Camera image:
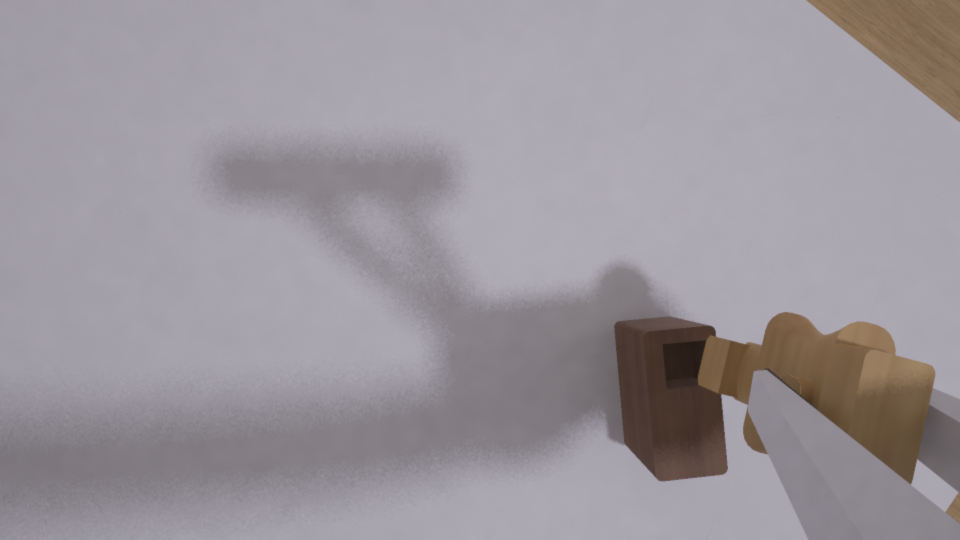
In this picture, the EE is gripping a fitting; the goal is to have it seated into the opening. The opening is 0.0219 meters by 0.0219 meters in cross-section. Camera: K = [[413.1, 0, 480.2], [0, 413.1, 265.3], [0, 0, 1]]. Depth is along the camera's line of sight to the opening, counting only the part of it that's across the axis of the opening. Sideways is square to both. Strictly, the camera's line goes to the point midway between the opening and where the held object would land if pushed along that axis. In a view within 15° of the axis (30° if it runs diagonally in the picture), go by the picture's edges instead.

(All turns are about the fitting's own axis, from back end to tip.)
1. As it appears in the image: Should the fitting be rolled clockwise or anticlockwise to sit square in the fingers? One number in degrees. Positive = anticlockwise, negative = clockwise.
19
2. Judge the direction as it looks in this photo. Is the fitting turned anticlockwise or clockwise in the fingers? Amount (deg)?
19 deg clockwise
